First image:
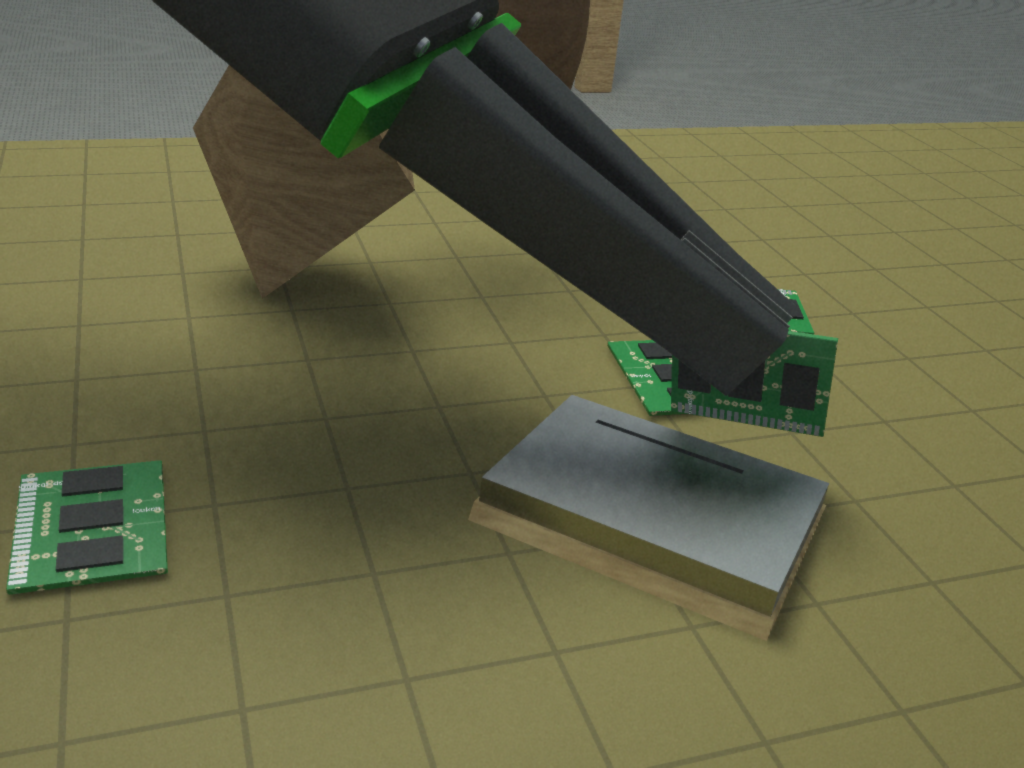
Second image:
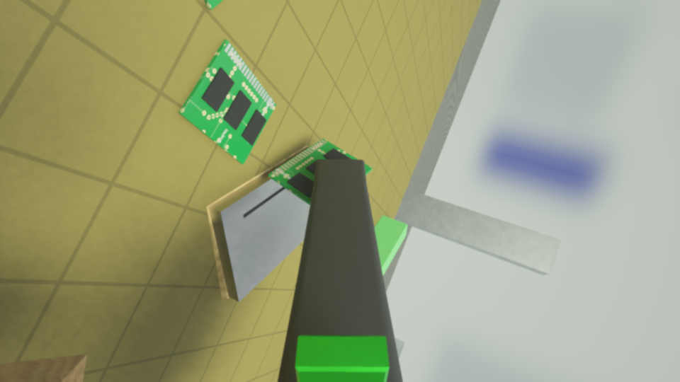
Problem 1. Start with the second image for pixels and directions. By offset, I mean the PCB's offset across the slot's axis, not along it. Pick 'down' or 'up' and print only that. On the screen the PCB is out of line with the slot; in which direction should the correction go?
down

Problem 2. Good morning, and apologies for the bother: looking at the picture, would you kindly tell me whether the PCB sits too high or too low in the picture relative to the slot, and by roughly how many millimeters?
Too high, by 23.6 mm

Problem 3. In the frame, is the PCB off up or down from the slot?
up

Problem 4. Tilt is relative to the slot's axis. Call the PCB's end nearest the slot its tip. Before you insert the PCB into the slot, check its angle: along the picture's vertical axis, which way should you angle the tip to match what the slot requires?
Down

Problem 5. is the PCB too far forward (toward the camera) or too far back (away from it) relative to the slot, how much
too far back, 3.5 mm

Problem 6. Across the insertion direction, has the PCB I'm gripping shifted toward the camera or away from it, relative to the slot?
It has shifted away from the camera.

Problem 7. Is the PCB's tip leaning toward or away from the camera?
It's leaning toward the camera.

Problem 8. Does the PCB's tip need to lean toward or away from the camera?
It needs to lean away from the camera.

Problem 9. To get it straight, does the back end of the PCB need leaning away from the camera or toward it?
Toward the camera

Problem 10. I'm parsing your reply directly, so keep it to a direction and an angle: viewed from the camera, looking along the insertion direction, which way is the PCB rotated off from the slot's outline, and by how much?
counterclockwise 7°
